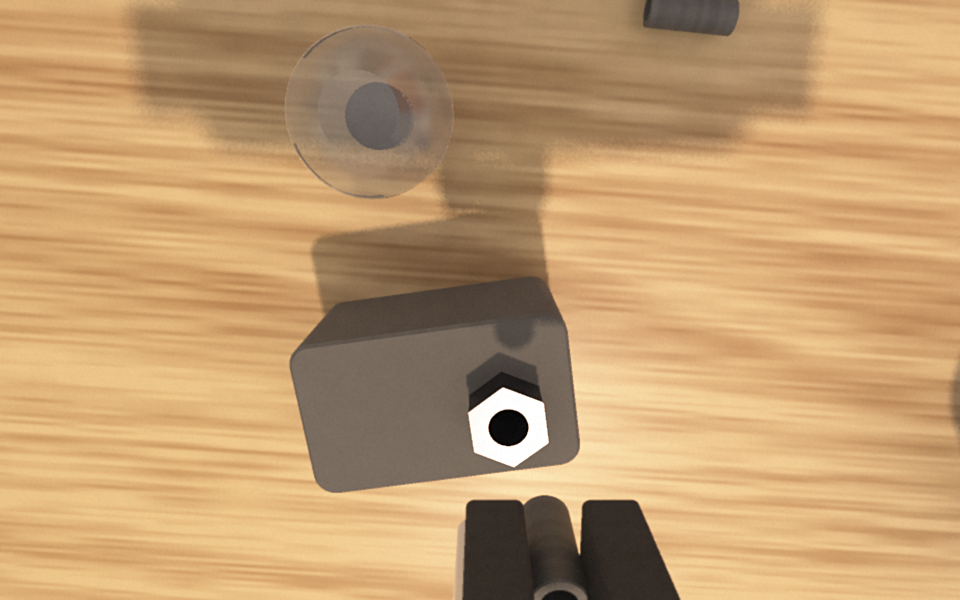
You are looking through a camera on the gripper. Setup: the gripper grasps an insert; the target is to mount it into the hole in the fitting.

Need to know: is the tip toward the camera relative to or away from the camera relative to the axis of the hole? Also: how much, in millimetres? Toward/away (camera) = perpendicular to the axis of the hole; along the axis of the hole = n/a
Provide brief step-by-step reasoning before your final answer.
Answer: Tip at [544, 517], hole at [508, 427]
Gap along the axis ≈ 25.0 mm
Pushed straight in, it lands at [530, 434]
Its miss has a component of 8.8 px away from the camera
Scale that way ≈ 5.41 px/mm
Offset = 8.8 / 5.41 = 1.6 mm
Answer: 1.6 mm away
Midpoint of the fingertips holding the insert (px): [551, 538]
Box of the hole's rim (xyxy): [487, 408, 529, 446]
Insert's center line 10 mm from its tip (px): [552, 566]
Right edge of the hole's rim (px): [529, 425]
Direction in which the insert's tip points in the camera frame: [0.00, -0.24, 0.97]
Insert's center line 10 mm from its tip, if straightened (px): [552, 566]
